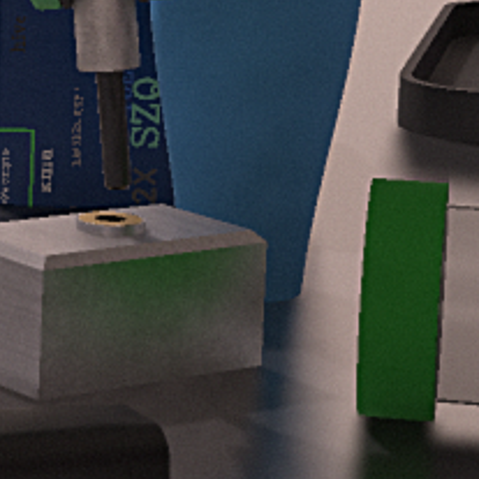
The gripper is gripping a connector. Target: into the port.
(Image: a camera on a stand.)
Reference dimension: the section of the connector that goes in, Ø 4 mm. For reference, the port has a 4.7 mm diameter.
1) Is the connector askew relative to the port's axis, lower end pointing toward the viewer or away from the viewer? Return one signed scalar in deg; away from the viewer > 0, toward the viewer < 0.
-1
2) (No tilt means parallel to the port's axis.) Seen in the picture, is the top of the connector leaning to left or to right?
left
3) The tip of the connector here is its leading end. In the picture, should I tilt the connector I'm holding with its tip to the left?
Yes
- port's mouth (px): (110, 218)
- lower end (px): (118, 188)
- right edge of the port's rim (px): (126, 219)
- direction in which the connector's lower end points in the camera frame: [0.09, 0.99, 0.12]
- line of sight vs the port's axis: 78°
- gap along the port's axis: 5 mm
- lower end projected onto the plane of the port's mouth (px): (117, 218)
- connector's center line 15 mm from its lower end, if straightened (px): (122, 87)
